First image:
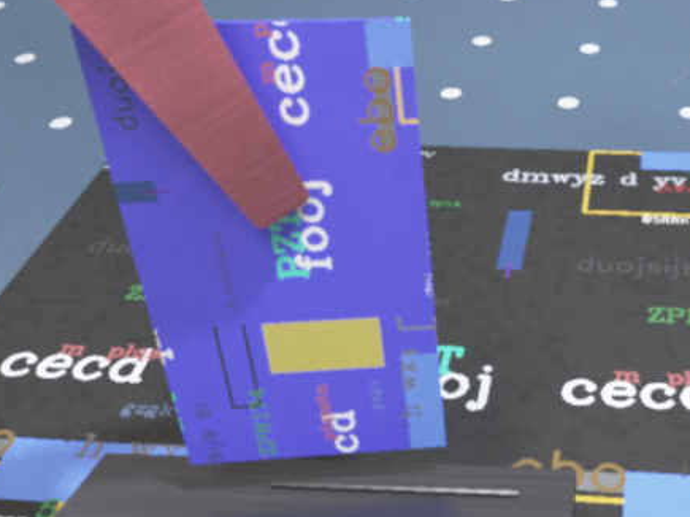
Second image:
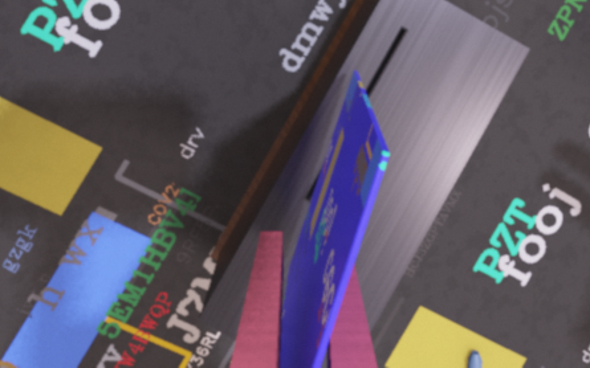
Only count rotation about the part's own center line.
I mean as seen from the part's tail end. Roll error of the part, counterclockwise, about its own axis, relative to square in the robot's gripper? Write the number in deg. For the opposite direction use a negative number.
-18
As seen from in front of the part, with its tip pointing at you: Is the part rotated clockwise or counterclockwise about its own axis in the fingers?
counterclockwise
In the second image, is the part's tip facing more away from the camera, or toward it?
away
